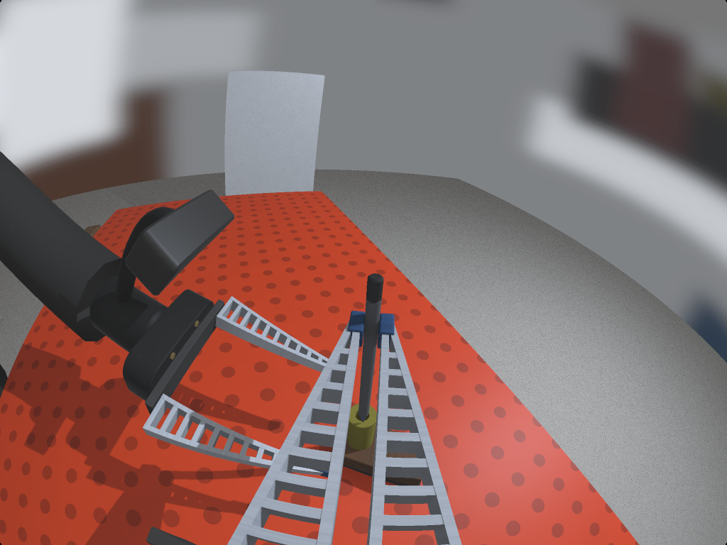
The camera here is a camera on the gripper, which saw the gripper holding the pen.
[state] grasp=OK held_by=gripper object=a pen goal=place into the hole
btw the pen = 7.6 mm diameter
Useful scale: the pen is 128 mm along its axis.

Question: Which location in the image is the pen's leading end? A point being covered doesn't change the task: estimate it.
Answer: [362, 421]
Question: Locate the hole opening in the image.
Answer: [362, 415]
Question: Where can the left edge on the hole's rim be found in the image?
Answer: [355, 414]
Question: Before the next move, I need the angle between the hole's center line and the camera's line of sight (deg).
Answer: 31°
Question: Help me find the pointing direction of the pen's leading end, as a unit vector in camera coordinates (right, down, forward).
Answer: [-0.05, 0.87, 0.50]
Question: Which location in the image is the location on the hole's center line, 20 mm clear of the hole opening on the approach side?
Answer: [363, 401]
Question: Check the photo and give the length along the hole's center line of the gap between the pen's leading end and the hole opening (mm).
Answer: 1.3 mm
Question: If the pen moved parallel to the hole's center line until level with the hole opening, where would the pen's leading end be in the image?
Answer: [362, 422]
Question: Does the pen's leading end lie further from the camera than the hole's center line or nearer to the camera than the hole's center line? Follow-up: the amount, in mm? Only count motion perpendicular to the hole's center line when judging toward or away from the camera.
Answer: Nearer, 7.0 mm
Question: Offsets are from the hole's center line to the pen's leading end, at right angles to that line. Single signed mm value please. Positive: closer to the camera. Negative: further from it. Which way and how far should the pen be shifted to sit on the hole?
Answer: -7.0
